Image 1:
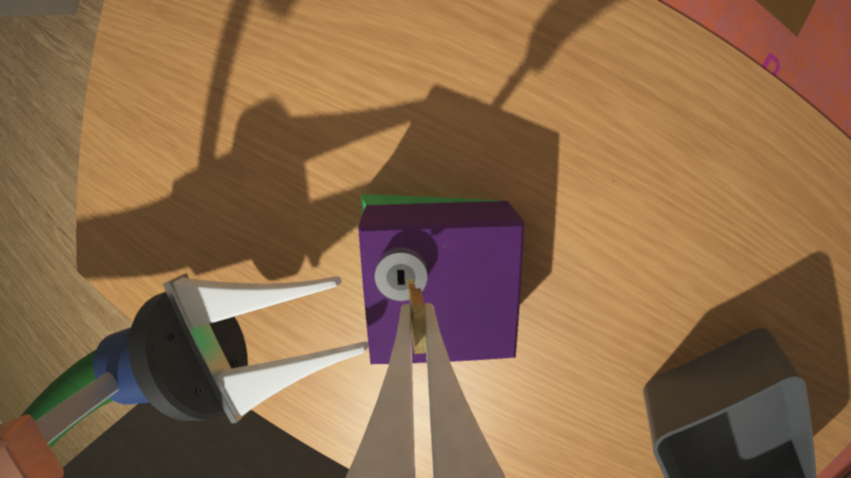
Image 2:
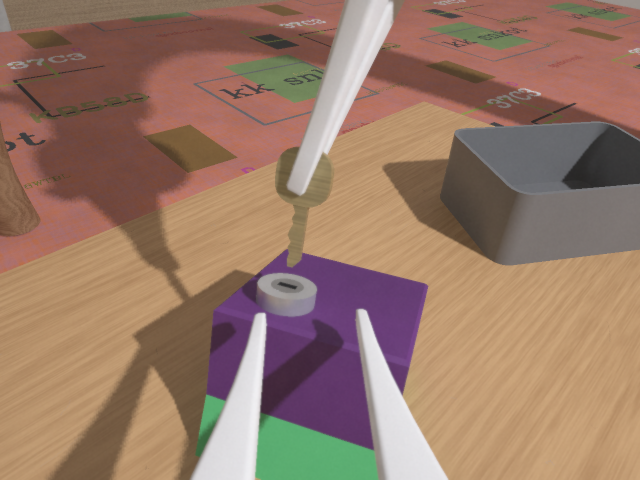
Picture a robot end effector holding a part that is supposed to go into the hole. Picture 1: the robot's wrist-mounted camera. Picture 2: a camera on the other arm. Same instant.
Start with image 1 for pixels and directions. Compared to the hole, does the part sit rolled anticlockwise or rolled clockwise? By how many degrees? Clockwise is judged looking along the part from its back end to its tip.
0°
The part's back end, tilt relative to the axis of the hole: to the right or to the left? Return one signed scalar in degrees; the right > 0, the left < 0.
+4
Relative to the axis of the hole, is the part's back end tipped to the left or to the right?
right
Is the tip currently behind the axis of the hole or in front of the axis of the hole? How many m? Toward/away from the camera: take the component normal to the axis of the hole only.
in front, 0.0013 m
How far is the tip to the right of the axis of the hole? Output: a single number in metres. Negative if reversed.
+0.0041
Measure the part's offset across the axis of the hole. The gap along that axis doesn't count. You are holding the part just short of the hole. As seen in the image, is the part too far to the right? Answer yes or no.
Yes
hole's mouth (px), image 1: [401, 277]
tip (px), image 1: [410, 281]
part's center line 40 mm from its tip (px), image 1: [418, 326]
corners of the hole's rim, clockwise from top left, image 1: [396, 269], [404, 269], [405, 284], [397, 285]
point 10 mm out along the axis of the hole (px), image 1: [400, 287]
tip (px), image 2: [290, 265]
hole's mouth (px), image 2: [287, 285]
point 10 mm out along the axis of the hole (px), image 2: [290, 262]
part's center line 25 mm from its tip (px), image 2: [300, 204]
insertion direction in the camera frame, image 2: [-0.15, 0.93, 0.33]
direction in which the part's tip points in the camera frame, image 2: [-0.16, 0.95, 0.26]
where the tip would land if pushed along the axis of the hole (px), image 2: [288, 281]
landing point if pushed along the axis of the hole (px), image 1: [410, 274]
